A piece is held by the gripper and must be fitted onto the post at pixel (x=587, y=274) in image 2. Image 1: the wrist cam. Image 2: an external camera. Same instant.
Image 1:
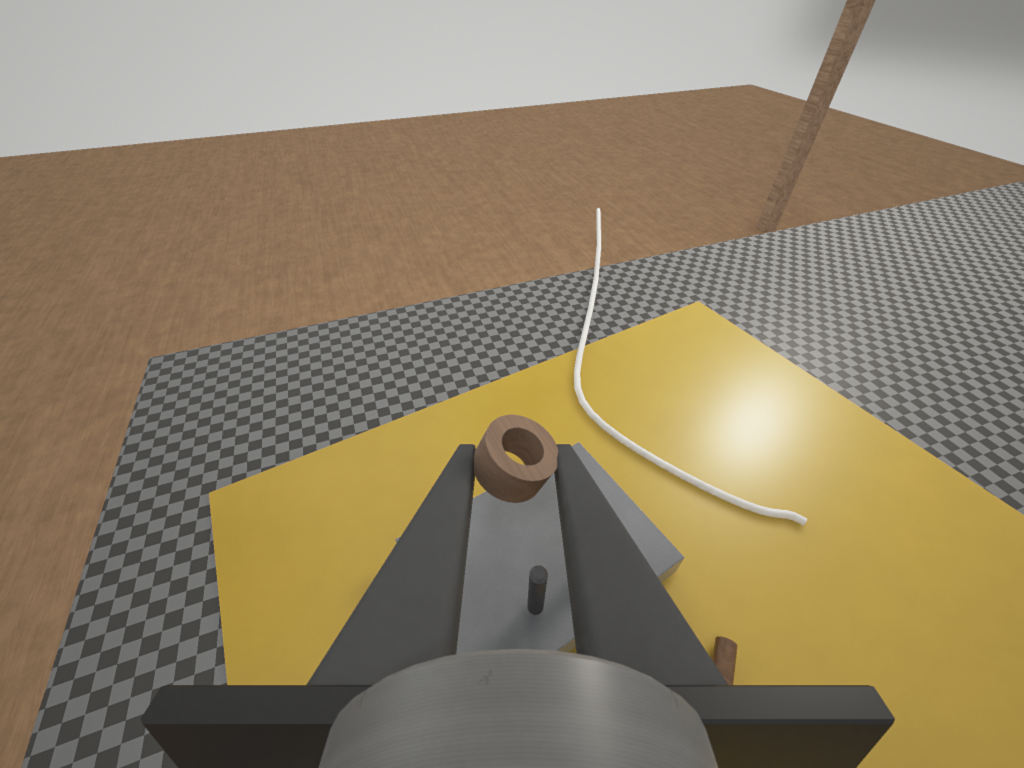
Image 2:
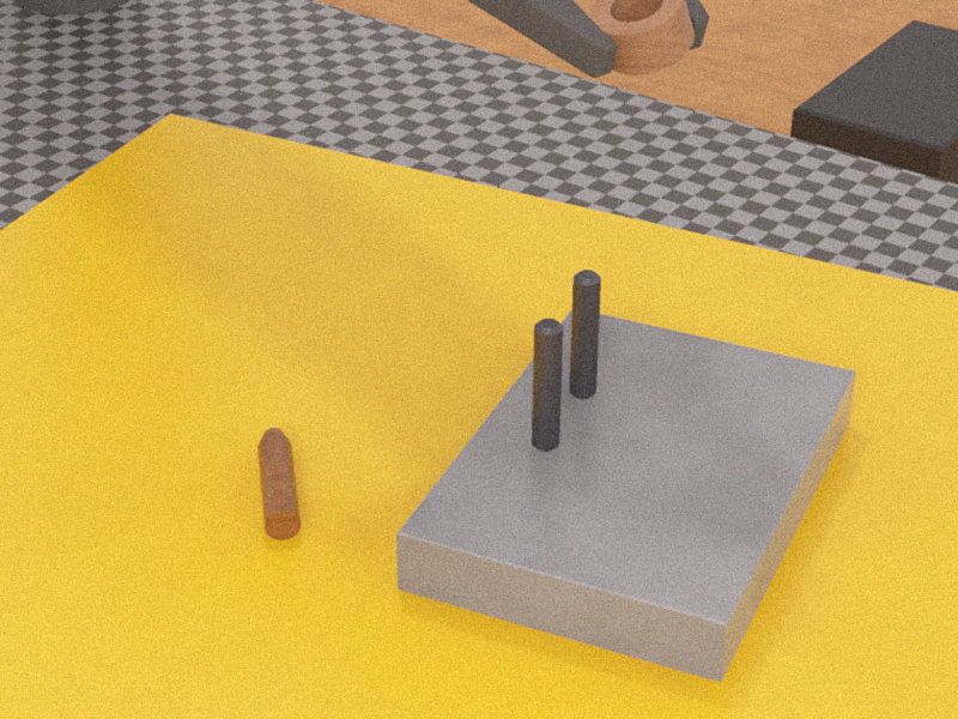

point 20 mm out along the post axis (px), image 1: (540, 552)
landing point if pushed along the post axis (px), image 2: (636, 270)
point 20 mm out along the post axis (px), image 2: (589, 212)
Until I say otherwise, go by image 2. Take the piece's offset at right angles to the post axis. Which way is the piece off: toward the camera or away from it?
Away from the camera, 3.5 mm.
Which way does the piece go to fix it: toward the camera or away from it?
Toward the camera, 3.5 mm.
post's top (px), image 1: (538, 573)
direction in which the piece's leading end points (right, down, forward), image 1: [-0.37, 0.67, 0.65]
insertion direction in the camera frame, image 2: [0.00, 0.84, 0.54]
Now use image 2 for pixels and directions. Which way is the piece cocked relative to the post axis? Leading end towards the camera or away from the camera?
away
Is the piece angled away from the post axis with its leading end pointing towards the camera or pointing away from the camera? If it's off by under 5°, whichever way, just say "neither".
away
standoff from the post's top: 69.4 mm
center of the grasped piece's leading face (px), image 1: (507, 469)
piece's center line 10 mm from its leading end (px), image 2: (639, 15)
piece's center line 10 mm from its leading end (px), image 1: (518, 452)
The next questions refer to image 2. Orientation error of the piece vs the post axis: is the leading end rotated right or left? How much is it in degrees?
right, 16°
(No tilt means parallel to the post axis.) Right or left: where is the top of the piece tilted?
left
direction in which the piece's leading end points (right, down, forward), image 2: [0.30, 0.67, 0.68]
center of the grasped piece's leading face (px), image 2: (648, 45)
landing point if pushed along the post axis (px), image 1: (508, 559)
